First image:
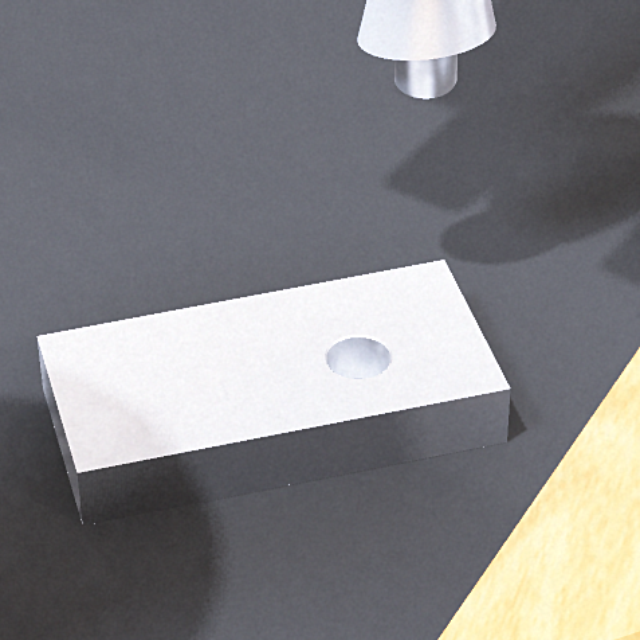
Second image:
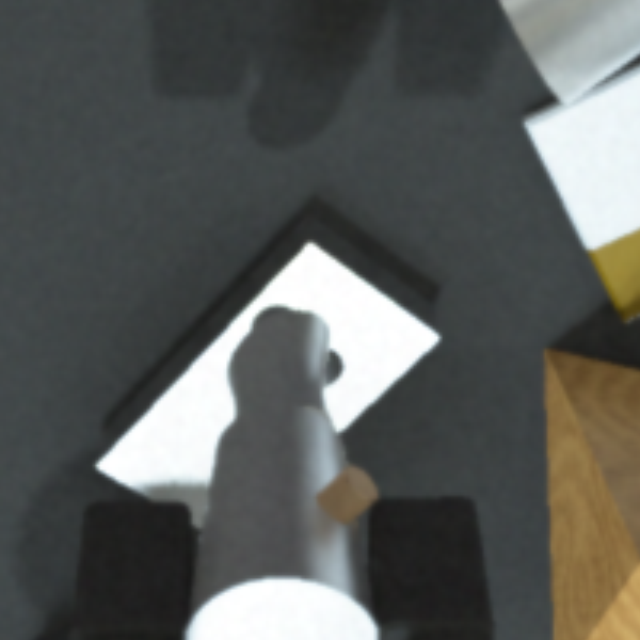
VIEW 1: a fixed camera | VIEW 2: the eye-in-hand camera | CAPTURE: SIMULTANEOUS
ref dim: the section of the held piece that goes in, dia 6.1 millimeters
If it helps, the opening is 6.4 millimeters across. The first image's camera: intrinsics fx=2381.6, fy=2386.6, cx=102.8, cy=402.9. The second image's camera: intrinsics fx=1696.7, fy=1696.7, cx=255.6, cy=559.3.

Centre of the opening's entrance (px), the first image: x=358, y=356
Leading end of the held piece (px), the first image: x=425, y=81
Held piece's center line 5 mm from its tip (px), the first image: x=426, y=39
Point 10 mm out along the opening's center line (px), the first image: x=358, y=278
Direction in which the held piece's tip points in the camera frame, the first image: [0.07, 0.74, 0.67]
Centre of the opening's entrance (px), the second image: x=318, y=367
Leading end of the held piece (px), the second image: x=277, y=325
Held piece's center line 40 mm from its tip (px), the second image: x=280, y=573
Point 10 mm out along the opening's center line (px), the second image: x=320, y=415
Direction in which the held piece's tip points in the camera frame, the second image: [0.00, -0.66, 0.75]
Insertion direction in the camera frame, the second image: [0.00, -0.66, 0.75]
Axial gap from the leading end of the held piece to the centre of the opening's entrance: 19.6 mm
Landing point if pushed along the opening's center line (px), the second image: x=276, y=231
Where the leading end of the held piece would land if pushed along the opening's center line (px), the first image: x=421, y=237

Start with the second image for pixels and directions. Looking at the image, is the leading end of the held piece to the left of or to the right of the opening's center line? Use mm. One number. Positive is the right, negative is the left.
-4.6

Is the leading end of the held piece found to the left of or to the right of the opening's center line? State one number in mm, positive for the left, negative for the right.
4.6

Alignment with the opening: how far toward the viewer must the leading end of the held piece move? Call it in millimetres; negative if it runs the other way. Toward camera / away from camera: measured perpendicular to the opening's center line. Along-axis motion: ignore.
-19.5
